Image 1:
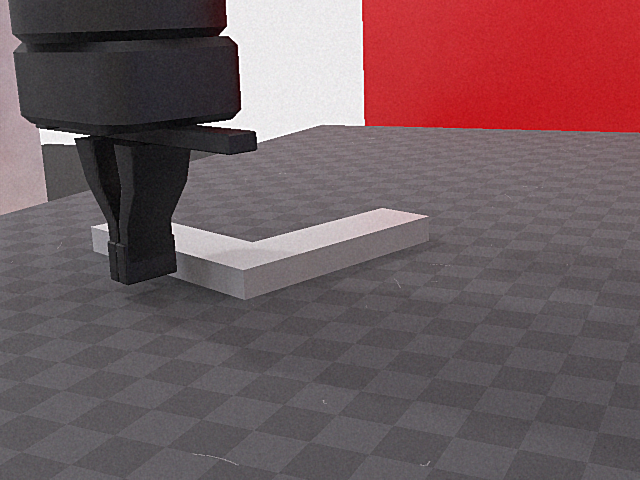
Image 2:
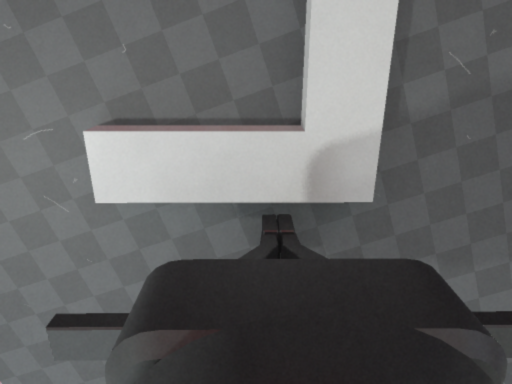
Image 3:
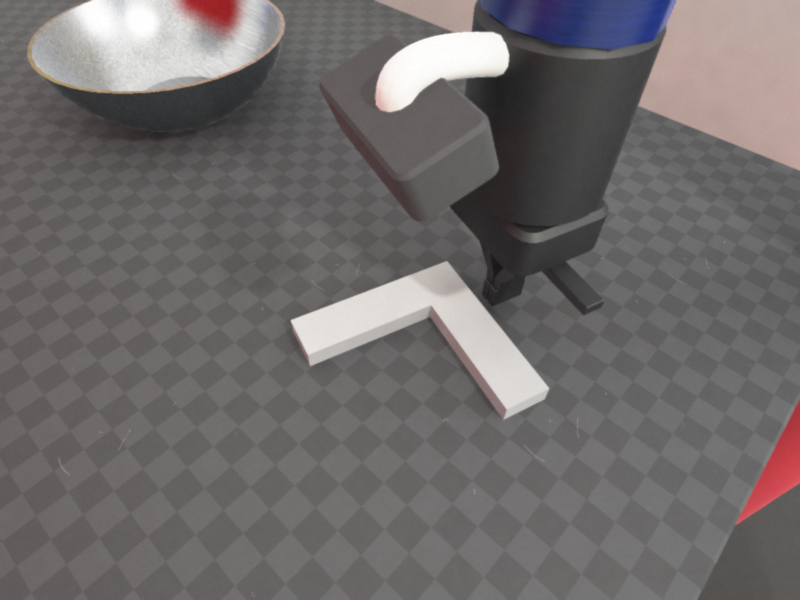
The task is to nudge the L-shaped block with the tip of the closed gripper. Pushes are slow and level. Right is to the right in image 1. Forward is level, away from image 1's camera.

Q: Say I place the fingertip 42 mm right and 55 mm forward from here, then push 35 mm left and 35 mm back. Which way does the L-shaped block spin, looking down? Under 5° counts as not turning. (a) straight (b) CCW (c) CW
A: b
